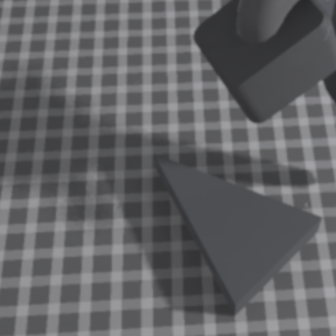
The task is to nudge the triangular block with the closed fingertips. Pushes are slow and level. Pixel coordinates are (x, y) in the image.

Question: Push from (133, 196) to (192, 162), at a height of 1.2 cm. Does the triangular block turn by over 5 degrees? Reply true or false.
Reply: true
